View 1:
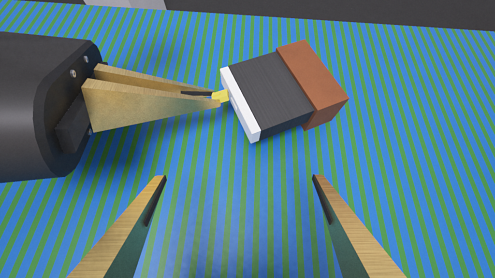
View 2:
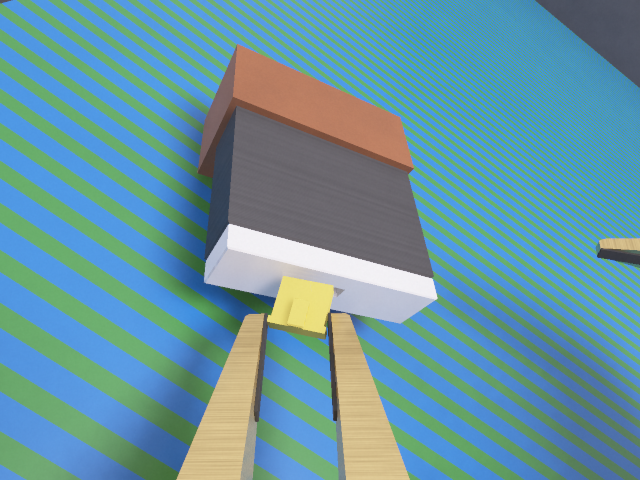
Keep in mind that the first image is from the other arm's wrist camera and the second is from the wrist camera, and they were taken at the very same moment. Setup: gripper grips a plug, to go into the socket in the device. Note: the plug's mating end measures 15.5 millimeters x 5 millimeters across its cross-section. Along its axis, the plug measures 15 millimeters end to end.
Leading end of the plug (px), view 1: [228, 94]
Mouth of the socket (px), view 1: [233, 102]
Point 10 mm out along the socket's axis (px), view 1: [223, 105]
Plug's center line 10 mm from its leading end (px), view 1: [218, 97]
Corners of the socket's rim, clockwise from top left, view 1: [230, 94], [236, 107], [236, 110], [230, 97]
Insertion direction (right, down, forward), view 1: [0.91, -0.35, 0.20]
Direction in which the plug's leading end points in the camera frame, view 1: [0.96, -0.27, -0.10]
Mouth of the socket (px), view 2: [319, 288]
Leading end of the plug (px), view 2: [308, 283]
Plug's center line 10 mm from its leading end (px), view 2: [300, 314]
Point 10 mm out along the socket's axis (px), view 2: [321, 317]
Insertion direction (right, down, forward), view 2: [-0.06, -0.80, 0.60]
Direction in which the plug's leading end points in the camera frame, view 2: [0.23, -0.84, 0.49]
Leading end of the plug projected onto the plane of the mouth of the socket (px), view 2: [308, 276]
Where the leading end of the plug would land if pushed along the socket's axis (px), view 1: [230, 93]
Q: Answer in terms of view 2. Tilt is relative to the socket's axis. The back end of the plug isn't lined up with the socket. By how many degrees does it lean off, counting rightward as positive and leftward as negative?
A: -17°
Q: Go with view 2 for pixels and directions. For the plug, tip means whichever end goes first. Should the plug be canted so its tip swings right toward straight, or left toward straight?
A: Left
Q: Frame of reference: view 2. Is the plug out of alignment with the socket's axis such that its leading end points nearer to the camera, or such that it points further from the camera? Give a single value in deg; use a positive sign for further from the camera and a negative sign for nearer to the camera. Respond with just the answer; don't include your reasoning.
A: -6
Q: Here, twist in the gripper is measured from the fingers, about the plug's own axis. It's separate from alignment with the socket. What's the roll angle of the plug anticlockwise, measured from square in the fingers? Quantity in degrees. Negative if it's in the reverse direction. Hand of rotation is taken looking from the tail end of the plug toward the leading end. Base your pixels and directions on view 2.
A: 5
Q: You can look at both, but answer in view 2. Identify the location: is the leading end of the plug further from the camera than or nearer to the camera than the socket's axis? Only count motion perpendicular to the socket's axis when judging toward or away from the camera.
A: Nearer
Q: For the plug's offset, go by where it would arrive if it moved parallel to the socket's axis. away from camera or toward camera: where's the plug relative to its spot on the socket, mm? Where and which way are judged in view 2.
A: toward camera, 8.0 mm
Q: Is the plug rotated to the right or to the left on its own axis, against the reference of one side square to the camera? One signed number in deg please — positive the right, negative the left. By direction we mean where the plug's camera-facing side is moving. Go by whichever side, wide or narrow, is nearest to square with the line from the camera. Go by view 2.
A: -10
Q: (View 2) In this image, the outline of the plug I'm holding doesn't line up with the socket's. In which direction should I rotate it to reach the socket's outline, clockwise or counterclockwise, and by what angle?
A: Clockwise, 32°.
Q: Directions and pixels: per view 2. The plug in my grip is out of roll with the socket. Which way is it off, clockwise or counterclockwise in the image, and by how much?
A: Counterclockwise, by 32°.
